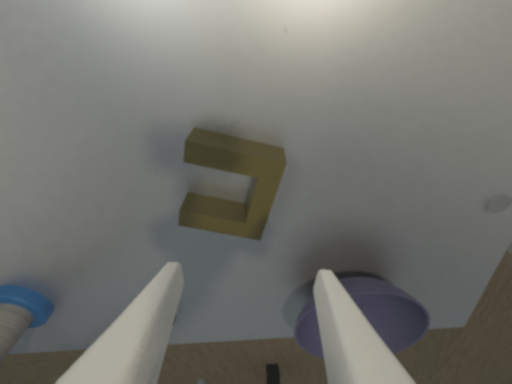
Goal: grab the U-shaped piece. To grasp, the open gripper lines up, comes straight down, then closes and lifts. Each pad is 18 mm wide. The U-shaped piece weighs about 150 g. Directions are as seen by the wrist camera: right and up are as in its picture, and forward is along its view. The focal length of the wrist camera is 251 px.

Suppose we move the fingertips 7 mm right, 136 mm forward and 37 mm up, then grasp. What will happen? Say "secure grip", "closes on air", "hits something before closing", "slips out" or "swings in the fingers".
secure grip

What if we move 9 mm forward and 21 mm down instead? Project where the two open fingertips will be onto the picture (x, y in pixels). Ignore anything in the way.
[187, 306] and [311, 312]

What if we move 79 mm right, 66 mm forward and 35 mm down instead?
[312, 291] and [398, 295]
